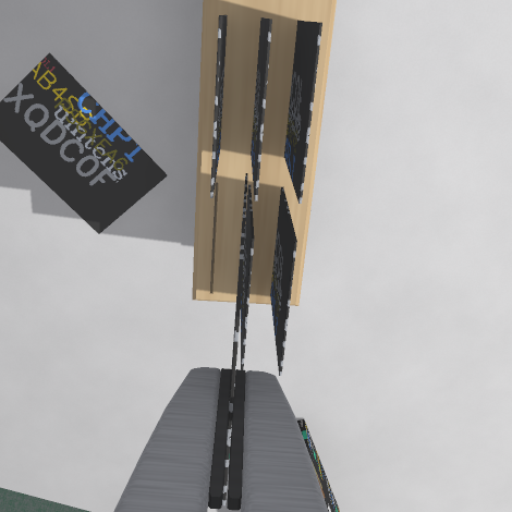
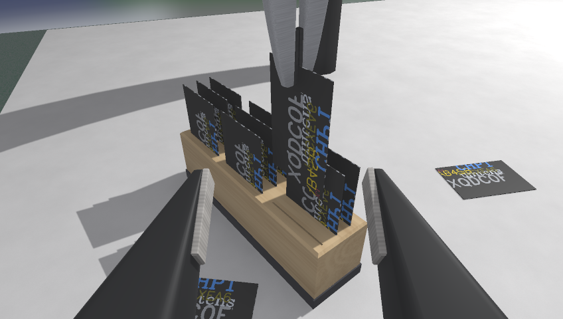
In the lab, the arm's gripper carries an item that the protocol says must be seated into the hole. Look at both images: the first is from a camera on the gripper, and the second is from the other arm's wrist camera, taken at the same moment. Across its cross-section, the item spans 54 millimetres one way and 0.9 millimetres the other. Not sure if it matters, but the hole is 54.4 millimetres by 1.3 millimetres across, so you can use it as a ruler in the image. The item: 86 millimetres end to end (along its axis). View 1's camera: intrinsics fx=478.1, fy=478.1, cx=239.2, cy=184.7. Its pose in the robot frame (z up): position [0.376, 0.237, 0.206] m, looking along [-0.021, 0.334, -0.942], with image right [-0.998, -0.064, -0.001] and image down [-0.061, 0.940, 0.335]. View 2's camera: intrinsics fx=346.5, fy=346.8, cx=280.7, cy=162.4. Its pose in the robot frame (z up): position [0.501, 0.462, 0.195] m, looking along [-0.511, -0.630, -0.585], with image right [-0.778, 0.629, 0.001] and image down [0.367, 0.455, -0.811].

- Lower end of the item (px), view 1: [241, 239]
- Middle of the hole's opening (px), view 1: [214, 240]
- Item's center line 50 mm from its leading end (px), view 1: [236, 318]
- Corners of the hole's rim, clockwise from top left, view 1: [215, 184], [218, 185], [212, 291], [210, 291]
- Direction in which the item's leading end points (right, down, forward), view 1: [0.03, -0.35, 0.93]
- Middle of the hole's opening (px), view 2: [295, 222]
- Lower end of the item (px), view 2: [296, 180]
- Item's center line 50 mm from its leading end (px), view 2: [297, 120]
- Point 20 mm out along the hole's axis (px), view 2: [296, 201]
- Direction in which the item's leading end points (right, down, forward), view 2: [0.01, 0.79, 0.62]
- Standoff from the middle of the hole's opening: 24 mm
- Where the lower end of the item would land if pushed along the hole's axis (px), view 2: [295, 205]
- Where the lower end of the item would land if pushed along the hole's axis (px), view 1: [241, 214]
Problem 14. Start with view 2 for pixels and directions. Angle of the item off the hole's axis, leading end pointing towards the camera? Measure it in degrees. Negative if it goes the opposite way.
-2
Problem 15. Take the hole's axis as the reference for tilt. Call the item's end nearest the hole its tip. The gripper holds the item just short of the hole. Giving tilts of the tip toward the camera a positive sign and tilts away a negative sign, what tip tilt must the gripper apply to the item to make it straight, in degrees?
+2°
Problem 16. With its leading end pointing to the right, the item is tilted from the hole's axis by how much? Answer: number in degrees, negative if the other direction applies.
0
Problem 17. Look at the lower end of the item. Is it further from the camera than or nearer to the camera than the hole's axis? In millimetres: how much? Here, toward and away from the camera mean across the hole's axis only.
Further, 18 mm
